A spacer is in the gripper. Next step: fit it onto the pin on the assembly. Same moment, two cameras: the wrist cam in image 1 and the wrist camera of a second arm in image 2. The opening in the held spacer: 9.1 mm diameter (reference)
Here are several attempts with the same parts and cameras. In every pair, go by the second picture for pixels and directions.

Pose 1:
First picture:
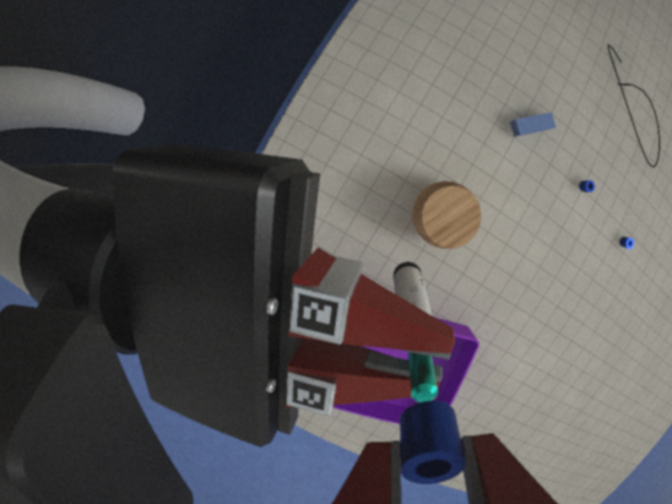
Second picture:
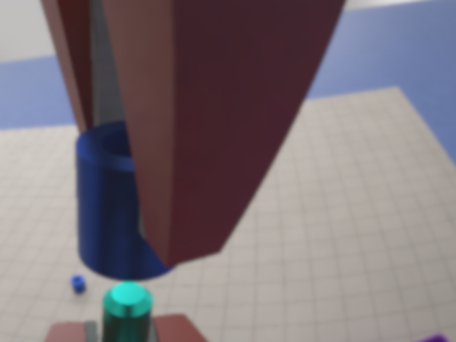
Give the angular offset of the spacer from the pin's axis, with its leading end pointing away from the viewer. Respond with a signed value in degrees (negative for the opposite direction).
0
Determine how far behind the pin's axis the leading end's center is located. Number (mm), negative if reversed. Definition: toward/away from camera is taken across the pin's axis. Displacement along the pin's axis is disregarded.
0.0
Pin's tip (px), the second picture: [128, 292]

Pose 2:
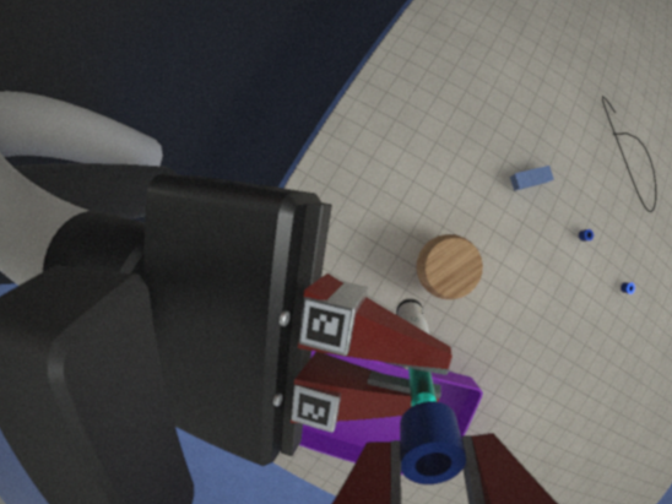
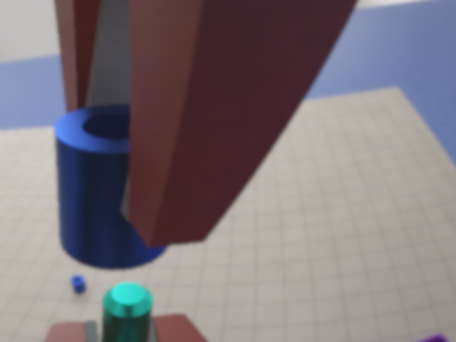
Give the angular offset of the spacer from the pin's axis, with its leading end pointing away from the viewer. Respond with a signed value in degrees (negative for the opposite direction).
0
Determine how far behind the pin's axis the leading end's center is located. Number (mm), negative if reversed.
-1.0
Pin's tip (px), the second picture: [128, 292]
